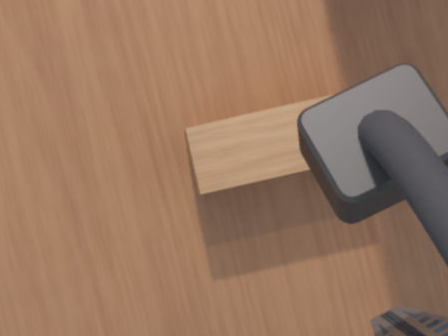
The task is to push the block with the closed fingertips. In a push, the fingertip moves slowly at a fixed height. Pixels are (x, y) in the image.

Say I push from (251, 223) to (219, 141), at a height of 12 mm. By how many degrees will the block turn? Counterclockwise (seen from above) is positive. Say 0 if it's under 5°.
-33
